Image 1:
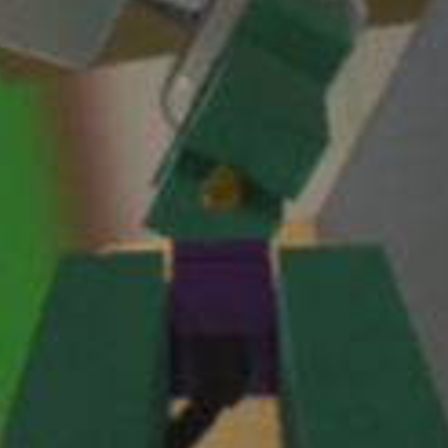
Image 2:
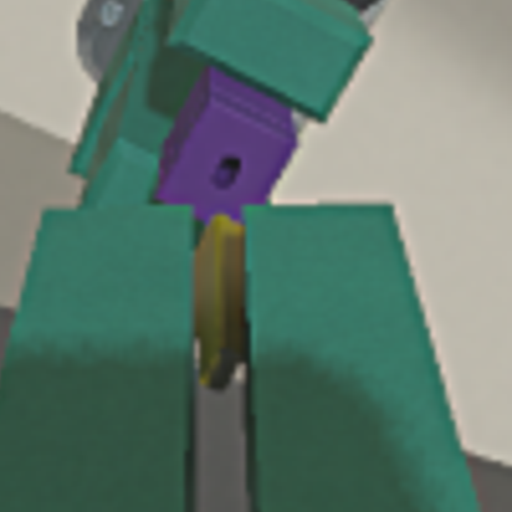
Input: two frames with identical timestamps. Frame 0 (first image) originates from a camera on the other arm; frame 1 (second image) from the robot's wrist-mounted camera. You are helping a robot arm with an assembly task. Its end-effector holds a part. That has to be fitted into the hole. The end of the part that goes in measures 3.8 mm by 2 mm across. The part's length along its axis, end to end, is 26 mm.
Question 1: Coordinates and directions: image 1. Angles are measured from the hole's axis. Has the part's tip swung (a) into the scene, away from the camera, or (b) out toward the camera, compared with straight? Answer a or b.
b
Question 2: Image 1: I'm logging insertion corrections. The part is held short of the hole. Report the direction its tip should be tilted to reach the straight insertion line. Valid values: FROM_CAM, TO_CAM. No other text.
FROM_CAM
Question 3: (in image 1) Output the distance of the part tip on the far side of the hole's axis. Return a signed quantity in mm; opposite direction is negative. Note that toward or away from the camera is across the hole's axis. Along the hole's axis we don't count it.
-1.8
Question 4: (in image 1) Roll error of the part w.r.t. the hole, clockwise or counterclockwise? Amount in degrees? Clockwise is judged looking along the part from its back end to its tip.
Unclear from this view: somewhere between 22° clockwise and 14° counterclockwise. A closer look or another angle would help.
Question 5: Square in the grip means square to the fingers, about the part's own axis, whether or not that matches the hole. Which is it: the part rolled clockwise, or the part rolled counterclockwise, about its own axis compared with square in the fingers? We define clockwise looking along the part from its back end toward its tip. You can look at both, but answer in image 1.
clockwise
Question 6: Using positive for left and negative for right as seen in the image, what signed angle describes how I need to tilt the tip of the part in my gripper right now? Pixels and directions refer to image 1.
-7°
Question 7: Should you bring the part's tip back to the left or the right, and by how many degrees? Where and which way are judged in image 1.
The right, 7°
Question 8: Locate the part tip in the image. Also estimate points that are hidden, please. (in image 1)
(215, 205)
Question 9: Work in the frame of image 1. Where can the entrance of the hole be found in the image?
(221, 276)
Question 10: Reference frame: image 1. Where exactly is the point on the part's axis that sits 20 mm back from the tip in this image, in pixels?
(228, 173)
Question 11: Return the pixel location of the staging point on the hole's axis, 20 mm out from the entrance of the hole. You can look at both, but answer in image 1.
(220, 221)
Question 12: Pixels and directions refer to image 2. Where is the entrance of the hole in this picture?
(226, 172)
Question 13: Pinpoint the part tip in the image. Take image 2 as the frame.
(216, 225)
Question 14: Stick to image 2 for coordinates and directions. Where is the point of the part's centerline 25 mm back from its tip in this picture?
(221, 366)
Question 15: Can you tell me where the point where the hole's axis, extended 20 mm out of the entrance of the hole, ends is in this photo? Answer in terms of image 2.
(228, 230)
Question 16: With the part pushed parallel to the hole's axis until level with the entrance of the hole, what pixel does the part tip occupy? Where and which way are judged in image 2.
(216, 160)
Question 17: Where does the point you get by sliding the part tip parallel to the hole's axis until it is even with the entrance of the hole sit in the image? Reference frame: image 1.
(216, 265)
